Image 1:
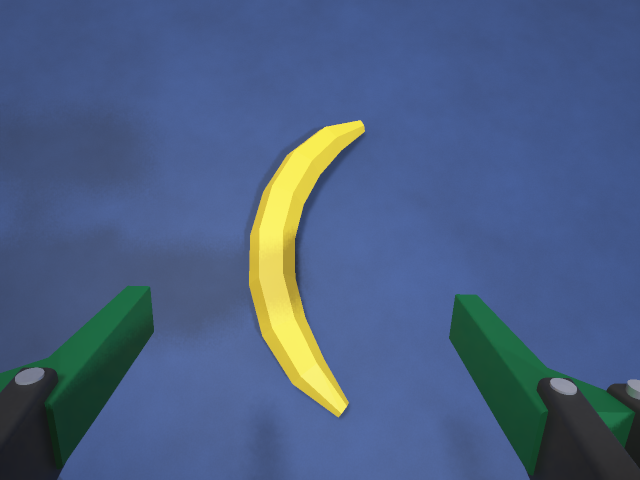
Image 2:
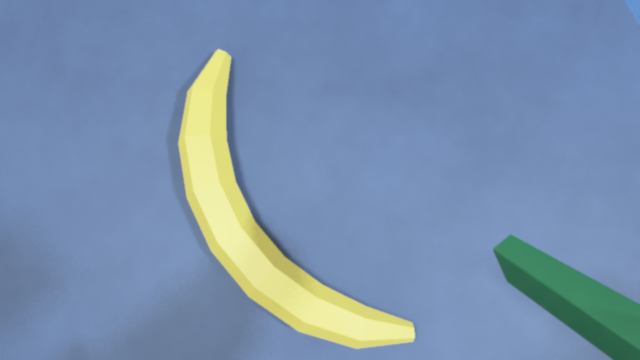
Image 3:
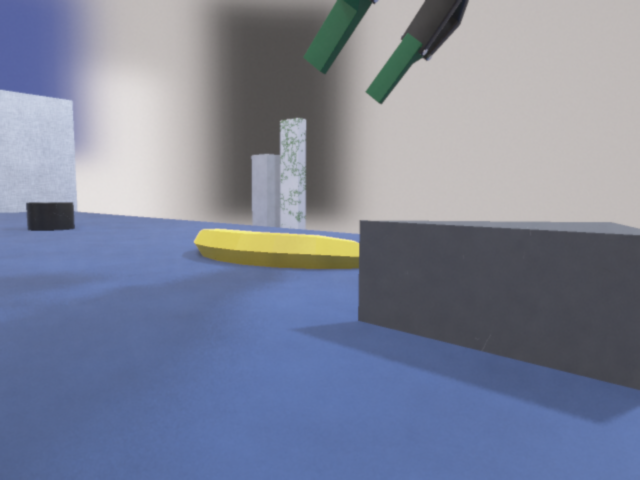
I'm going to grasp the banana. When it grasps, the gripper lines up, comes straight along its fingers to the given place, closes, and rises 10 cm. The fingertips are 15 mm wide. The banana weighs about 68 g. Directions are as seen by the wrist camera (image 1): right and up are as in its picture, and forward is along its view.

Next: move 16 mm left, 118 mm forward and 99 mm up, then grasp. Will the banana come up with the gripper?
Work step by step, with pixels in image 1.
Open fingertips: (204, 98) and (360, 105)
Their height above the table: 52 mm
Way in: clear.
Between the pads: nothing. They close 38 mm to the side of it.
Answer: No

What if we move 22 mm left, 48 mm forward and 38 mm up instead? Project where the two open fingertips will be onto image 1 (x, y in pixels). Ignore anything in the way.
(142, 196) and (362, 203)

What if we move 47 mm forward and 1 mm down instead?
(197, 293) and (416, 299)

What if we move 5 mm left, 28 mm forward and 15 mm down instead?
(168, 340) and (415, 346)

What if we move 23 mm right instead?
(231, 309) and (529, 317)

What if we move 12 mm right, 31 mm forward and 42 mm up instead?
(218, 181) and (459, 189)

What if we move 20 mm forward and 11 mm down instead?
(174, 334) and (434, 340)

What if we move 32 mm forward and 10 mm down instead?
(185, 323) and (426, 329)
